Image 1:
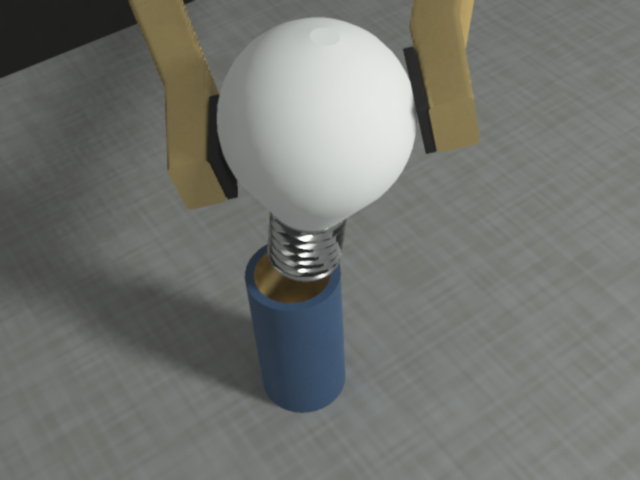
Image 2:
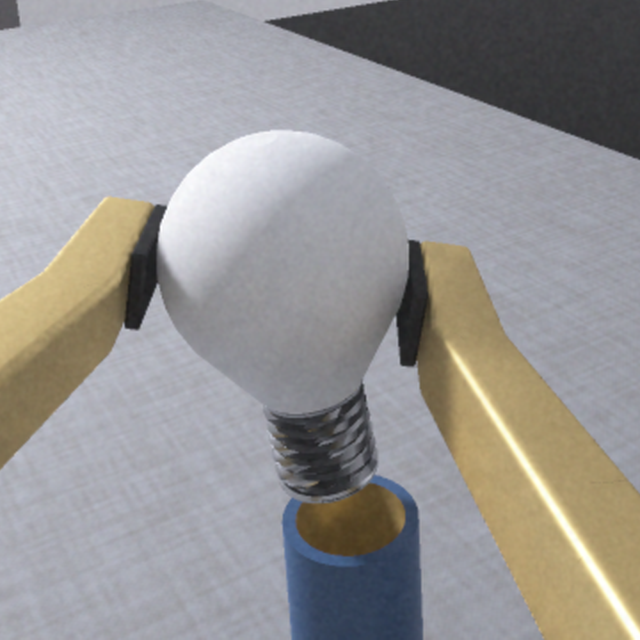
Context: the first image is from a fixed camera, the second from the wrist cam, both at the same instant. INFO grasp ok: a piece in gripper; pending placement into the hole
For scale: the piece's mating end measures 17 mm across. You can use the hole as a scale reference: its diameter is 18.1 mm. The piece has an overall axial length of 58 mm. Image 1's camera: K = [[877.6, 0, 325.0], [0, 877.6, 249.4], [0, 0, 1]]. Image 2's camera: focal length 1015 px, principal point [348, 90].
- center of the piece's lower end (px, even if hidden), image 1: [304, 255]
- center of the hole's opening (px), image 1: [292, 272]
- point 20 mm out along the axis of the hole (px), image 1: [286, 213]
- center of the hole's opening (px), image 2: [350, 516]
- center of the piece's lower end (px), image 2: [329, 471]
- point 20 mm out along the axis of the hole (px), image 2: [344, 410]
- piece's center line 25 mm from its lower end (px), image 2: [300, 337]
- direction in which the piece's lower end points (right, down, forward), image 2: [0.17, 0.94, 0.28]
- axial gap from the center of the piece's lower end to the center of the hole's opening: 7.7 mm
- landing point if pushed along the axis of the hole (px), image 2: [331, 511]
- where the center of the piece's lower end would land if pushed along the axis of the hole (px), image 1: [306, 276]
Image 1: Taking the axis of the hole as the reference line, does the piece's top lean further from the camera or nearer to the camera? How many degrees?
0°
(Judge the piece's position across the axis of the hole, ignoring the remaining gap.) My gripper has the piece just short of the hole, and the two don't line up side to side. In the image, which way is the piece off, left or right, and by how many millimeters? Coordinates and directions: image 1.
Right, 3.1 mm
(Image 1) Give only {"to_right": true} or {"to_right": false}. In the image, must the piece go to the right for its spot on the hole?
{"to_right": false}
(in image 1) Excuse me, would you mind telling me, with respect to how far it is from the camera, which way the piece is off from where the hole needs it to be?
Too near the camera
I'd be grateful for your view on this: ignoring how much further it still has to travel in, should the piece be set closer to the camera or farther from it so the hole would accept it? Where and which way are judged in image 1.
farther
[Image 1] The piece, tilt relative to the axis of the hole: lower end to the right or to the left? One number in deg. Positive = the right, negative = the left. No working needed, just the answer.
-7
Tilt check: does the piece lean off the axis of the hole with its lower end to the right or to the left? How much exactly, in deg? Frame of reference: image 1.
left, 7°
